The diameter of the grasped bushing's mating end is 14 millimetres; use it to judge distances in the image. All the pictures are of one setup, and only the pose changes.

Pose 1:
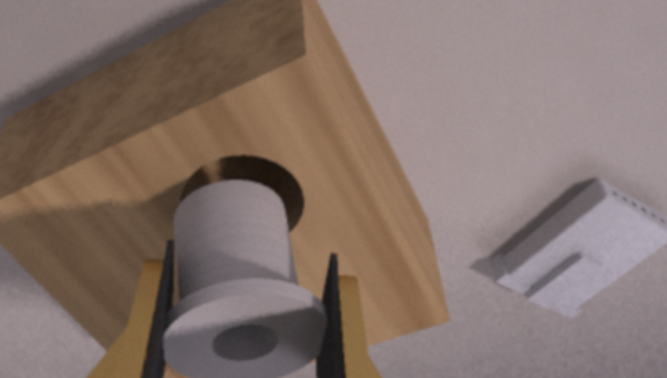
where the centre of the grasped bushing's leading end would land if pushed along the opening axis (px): (229, 211)

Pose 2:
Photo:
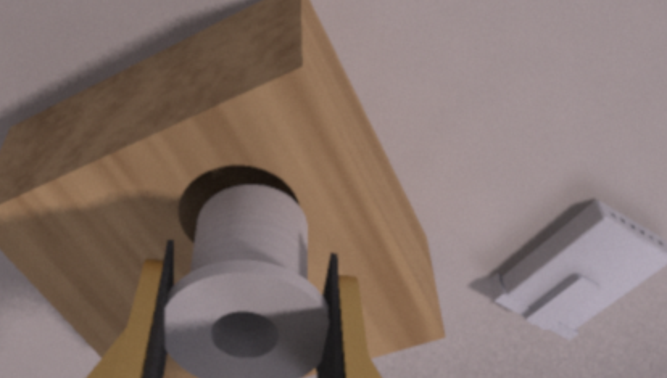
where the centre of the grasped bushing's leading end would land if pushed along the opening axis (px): (252, 224)

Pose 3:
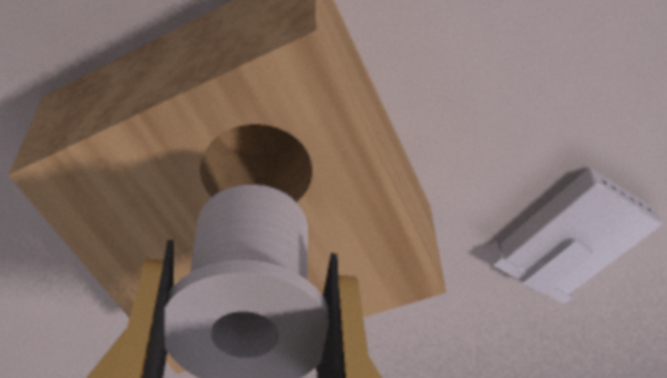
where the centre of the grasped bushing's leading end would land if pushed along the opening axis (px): (255, 172)
